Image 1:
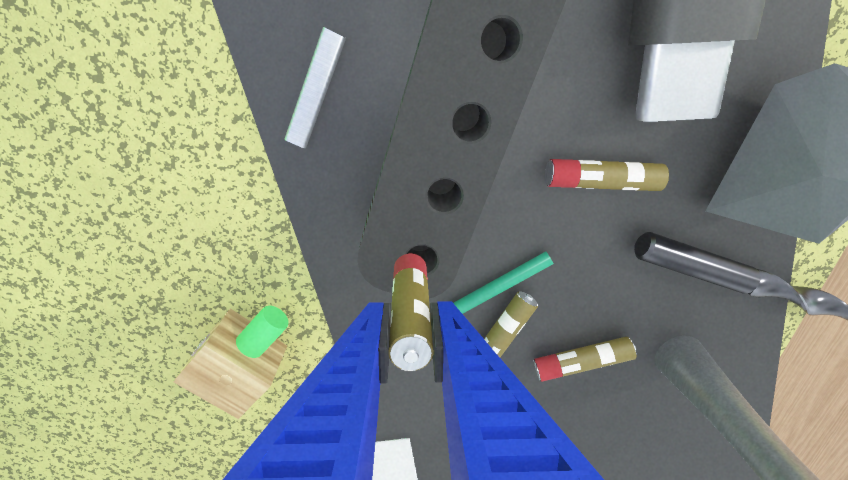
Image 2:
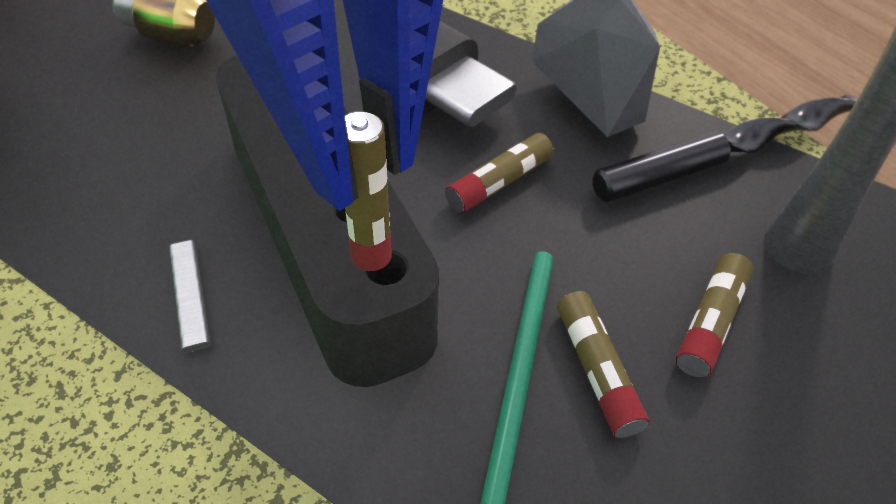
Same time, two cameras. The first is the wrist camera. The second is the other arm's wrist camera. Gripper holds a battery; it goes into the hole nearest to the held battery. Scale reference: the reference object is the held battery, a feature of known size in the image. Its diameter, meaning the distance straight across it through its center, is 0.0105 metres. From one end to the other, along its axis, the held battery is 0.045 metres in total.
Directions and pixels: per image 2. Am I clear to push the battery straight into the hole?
No. Shift the battery 3.6 mm right and 1.5 mm farther from the camera. Then slide it straight in.
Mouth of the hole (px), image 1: (421, 260)
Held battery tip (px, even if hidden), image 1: (410, 267)
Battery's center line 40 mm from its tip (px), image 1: (410, 343)
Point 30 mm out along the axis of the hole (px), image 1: (424, 308)
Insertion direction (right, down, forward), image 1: [-0.03, -0.40, 0.92]
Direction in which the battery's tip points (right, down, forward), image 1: [-0.03, -0.40, 0.92]
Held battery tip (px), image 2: (371, 256)
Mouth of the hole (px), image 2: (386, 267)
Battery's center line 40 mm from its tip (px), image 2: (361, 140)
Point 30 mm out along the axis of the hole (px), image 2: (380, 189)
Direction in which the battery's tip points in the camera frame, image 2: [-0.02, 0.64, 0.77]
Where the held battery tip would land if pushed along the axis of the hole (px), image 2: (372, 272)
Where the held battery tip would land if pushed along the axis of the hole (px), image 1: (410, 258)

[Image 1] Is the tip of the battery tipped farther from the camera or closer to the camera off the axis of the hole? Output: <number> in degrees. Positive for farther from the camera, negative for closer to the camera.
0

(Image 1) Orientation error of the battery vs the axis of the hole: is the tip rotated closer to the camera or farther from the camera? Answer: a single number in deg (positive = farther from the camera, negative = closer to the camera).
0

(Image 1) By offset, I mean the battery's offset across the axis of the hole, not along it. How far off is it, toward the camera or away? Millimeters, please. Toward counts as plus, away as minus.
+1.1 mm

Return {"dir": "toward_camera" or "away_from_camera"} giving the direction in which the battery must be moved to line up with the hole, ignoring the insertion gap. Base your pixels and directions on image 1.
{"dir": "away_from_camera"}
